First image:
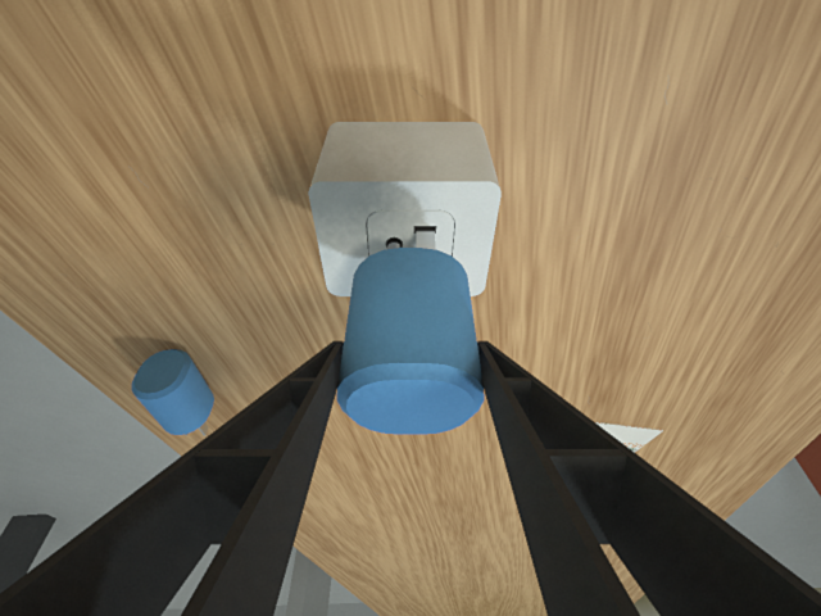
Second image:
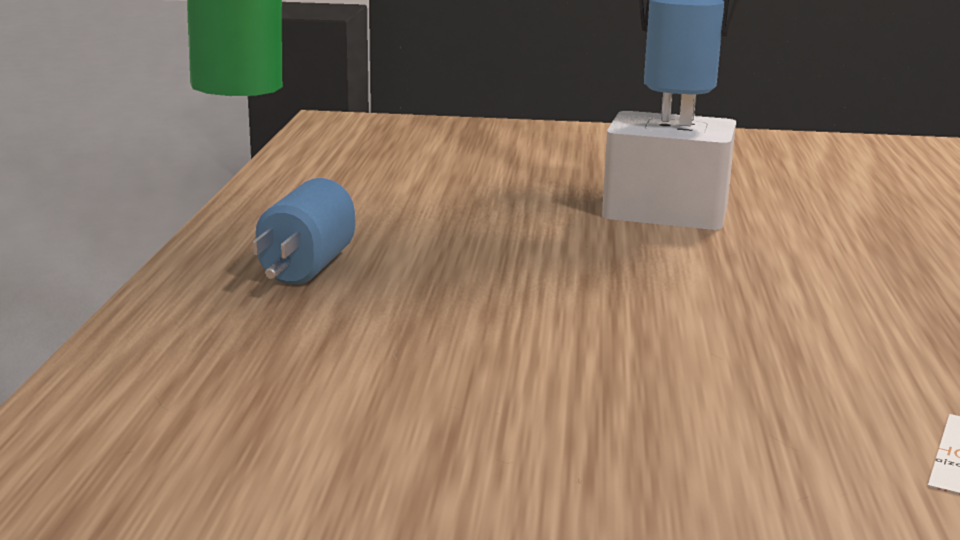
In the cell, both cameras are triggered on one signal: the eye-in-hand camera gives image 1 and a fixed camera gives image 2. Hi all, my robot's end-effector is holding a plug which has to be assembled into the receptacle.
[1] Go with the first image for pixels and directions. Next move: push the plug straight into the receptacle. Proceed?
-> Yes. It's lined up and straight, so slide it straight in.

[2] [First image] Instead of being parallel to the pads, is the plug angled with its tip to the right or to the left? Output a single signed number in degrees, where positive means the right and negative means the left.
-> 0
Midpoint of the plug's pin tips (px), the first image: (410, 247)
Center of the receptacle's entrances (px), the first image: (410, 244)
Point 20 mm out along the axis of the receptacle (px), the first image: (410, 281)
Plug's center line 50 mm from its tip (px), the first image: (410, 358)
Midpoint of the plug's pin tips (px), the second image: (676, 122)
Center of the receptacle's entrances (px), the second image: (676, 125)
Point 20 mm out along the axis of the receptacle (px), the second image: (679, 88)
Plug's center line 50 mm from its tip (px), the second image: (684, 26)
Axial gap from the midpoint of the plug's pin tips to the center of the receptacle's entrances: 2 mm
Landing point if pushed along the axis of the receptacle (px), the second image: (676, 125)
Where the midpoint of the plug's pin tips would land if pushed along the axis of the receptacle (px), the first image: (410, 243)
